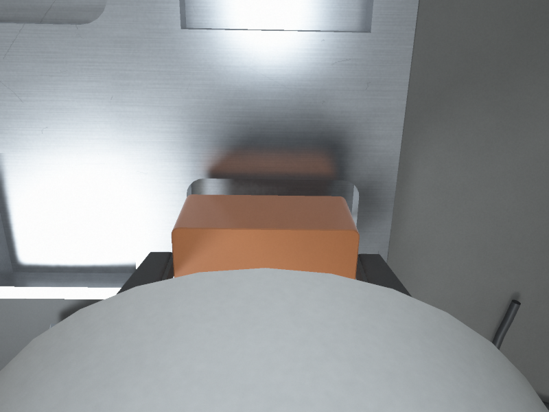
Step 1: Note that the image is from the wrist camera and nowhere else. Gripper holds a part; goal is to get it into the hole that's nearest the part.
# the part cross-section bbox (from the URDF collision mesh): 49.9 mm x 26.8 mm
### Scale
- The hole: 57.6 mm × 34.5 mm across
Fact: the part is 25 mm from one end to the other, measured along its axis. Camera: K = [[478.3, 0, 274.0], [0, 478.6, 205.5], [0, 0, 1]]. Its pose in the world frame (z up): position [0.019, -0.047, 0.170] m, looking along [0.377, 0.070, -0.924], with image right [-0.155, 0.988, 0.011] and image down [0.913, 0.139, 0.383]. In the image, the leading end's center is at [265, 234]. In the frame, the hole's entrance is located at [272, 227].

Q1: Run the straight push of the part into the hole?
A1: Yes. It's lined up and straight, so push it straight in.
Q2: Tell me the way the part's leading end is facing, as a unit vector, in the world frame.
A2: [0.00, 0.00, -1.00]
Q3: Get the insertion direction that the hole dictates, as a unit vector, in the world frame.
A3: [0.00, 0.00, -1.00]
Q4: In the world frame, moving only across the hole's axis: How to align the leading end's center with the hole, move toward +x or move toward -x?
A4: +x
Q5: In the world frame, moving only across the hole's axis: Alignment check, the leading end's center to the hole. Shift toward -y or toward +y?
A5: +y
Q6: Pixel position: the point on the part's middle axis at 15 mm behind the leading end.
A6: [265, 256]
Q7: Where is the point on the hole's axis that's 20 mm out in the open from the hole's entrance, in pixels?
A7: [273, 254]
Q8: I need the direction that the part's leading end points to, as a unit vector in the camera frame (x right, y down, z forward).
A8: [-0.01, -0.38, 0.92]
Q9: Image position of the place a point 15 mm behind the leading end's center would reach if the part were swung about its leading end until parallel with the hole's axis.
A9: [265, 256]
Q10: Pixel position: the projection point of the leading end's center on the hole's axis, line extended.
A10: [272, 240]
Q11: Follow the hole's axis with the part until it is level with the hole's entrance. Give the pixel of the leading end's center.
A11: [265, 220]
